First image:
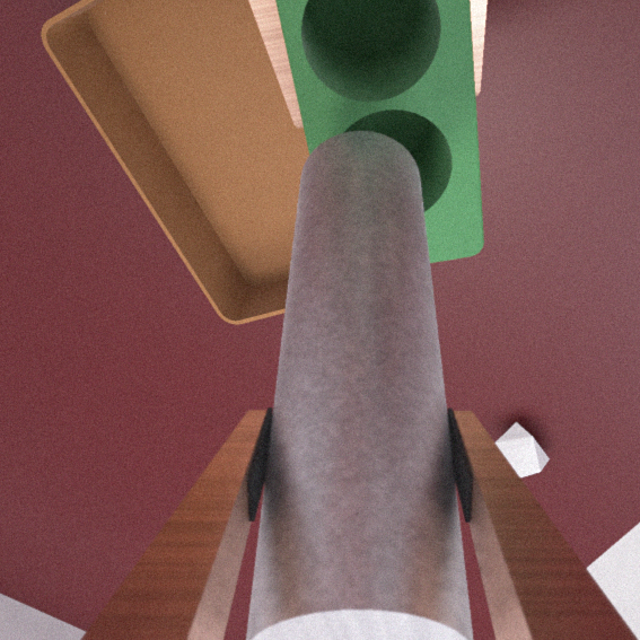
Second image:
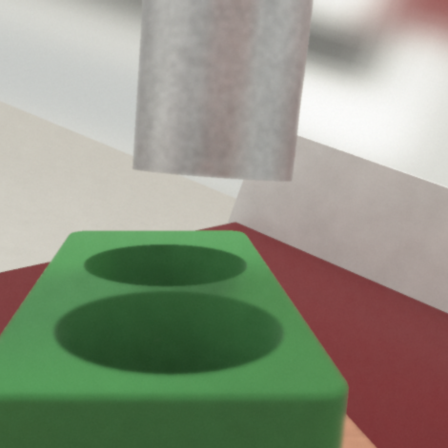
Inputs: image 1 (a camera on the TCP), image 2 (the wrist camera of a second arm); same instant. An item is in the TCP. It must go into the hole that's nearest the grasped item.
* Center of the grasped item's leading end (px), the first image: [360, 185]
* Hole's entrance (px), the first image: [390, 169]
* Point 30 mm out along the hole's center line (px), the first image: [402, 225]
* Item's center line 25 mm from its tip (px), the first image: [360, 247]
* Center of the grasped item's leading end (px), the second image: [211, 174]
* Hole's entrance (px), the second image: [165, 262]
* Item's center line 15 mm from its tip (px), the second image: [219, 90]
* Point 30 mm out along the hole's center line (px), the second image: [165, 111]
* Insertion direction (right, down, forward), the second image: [0.00, 0.96, 0.29]
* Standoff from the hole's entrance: 18.8 mm
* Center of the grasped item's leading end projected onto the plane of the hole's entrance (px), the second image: [209, 271]
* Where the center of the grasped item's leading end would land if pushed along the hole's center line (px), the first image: [356, 152]
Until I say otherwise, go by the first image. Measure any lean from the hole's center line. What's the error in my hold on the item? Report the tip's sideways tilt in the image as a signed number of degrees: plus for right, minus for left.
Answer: 4°
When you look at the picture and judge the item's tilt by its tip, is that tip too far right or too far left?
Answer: The tip is too far right.
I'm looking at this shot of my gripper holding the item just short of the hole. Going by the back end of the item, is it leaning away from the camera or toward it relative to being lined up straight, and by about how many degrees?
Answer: Away from the camera, 4°
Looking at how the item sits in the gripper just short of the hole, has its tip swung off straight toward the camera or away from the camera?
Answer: Its tip has swung 4° toward the camera.
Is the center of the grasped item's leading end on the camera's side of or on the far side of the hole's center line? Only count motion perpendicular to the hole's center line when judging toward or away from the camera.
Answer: Camera's side
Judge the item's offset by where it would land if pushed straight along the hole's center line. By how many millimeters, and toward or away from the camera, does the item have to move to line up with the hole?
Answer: 6.6 mm away from the camera.
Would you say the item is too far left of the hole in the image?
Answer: Yes
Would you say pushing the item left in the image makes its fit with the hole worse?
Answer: Yes
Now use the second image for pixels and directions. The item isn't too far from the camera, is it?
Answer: No, it isn't.
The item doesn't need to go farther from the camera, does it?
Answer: Yes, it does.
